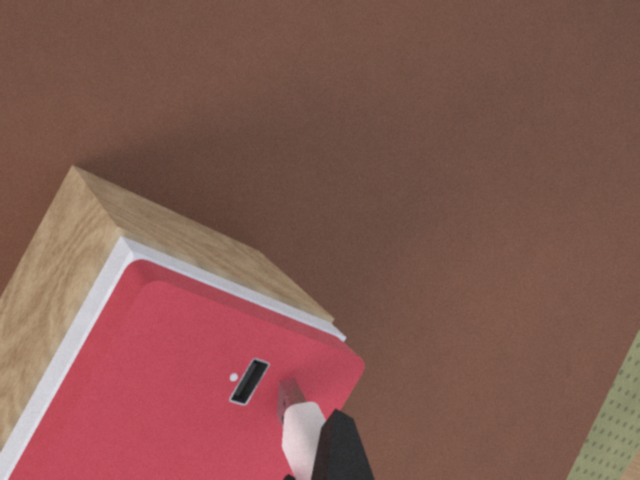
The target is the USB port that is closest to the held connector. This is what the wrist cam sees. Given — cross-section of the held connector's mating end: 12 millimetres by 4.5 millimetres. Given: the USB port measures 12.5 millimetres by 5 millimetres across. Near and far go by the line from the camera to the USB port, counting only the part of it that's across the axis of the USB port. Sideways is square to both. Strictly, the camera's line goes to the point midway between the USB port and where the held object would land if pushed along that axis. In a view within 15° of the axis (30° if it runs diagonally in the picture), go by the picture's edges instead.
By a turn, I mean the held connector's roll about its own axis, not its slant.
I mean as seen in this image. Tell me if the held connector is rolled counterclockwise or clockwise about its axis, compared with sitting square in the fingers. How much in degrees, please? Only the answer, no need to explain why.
31 degrees counterclockwise
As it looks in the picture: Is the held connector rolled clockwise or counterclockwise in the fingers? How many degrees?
31 degrees counterclockwise
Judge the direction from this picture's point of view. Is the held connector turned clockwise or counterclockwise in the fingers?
counterclockwise
